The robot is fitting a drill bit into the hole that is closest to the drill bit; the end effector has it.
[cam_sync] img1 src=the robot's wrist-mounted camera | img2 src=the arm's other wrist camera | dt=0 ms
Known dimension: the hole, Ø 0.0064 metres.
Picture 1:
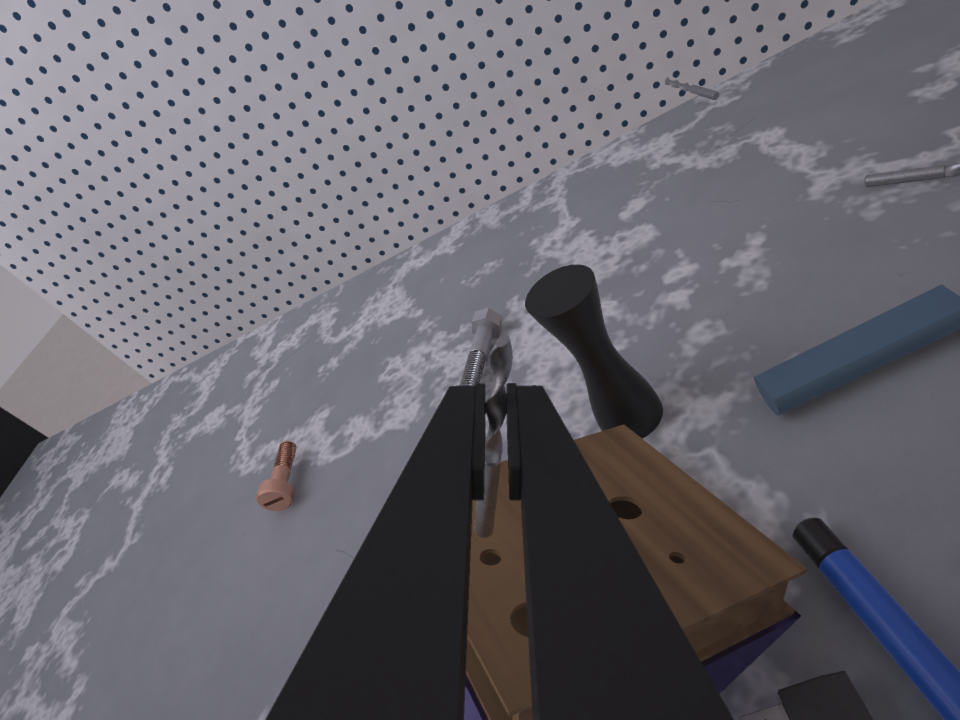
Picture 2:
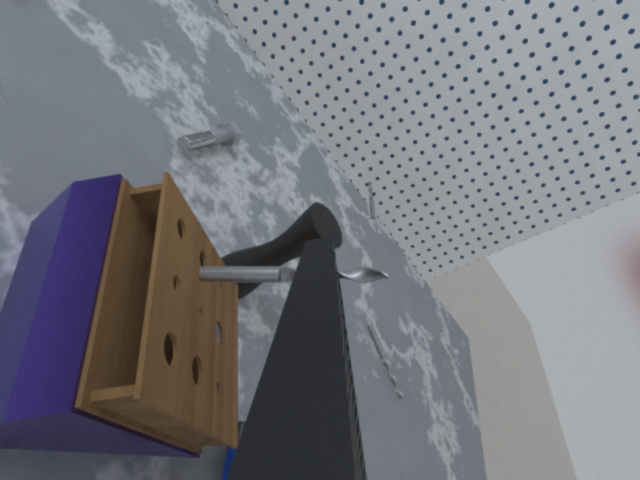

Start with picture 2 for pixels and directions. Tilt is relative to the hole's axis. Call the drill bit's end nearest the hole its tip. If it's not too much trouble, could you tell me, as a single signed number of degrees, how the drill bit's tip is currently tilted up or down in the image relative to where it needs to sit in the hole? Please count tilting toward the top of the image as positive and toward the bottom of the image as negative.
+9°
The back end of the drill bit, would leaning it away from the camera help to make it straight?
Yes
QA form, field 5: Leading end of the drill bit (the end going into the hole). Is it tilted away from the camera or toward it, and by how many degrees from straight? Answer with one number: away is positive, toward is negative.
5°
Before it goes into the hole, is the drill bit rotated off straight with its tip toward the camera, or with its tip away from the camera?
It's rotated with its tip away from the camera.
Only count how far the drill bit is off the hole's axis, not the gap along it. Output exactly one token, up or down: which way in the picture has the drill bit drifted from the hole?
up
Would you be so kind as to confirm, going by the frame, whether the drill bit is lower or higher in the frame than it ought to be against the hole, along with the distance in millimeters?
Higher, 2 mm
